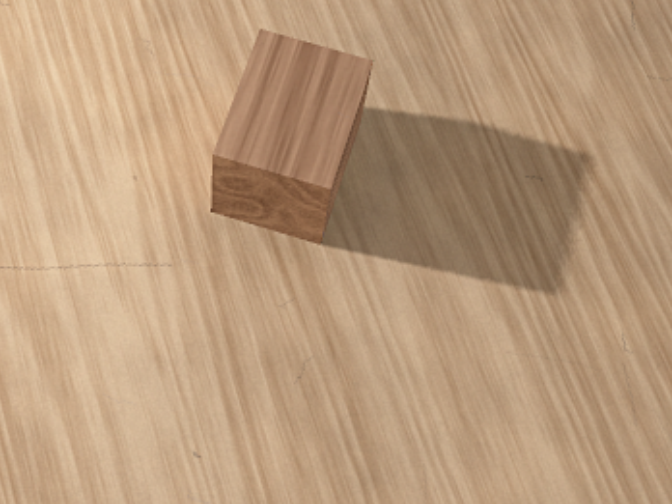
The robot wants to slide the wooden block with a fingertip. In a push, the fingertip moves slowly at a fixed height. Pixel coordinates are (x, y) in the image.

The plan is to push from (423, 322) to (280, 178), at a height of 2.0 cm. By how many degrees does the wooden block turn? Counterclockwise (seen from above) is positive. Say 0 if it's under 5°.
-34
